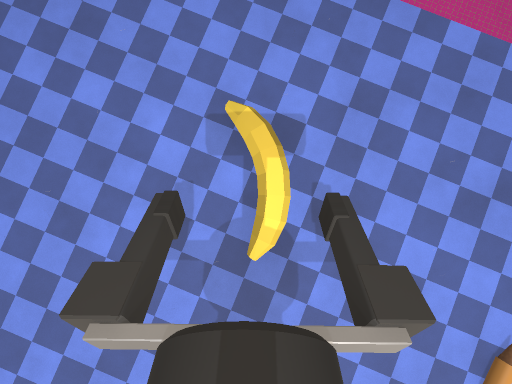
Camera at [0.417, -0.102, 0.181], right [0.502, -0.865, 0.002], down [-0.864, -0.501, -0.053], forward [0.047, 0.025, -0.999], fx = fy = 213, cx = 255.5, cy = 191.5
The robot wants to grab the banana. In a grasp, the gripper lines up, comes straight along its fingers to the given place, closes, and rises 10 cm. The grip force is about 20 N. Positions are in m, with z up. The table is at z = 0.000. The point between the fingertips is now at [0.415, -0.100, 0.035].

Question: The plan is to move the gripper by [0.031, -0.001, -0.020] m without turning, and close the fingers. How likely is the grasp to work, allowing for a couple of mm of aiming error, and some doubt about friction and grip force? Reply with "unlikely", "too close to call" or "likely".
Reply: likely

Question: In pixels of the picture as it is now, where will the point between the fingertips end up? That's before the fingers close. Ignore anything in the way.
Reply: [273, 170]

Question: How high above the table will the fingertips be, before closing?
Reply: 0.015 m
